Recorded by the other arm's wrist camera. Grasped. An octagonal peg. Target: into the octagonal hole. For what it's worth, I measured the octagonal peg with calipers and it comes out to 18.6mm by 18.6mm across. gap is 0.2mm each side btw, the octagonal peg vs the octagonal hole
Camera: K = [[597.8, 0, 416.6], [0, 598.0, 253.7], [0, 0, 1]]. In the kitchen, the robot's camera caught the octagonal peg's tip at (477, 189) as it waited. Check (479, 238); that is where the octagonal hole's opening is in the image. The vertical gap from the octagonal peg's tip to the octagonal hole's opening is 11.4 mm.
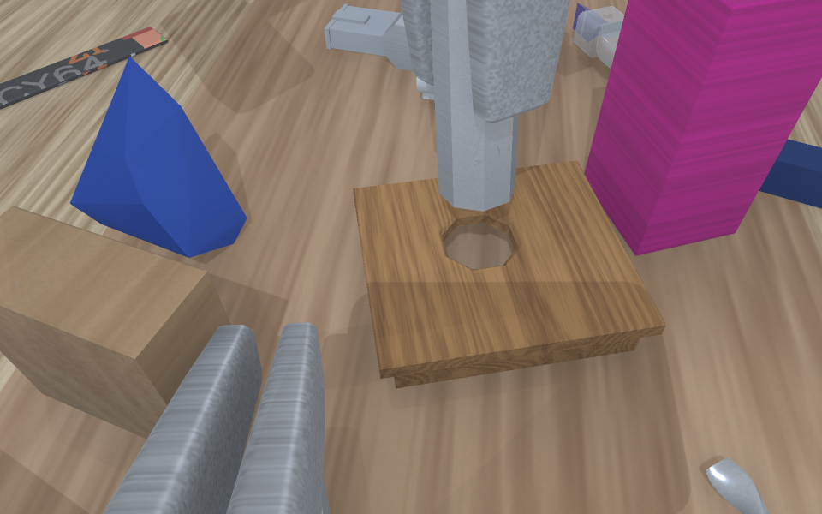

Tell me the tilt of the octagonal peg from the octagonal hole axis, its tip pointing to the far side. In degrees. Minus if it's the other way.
-9
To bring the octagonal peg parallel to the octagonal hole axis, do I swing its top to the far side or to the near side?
near side
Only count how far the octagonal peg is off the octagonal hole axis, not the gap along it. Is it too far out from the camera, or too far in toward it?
Too far out from the camera, 6.9 mm.
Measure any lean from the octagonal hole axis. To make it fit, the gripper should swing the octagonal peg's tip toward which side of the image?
Left
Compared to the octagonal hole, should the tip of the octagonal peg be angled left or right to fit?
Left.
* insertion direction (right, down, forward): [0.02, 0.66, 0.75]
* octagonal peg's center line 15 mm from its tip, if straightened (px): (480, 143)
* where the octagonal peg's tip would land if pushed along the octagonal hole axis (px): (474, 220)
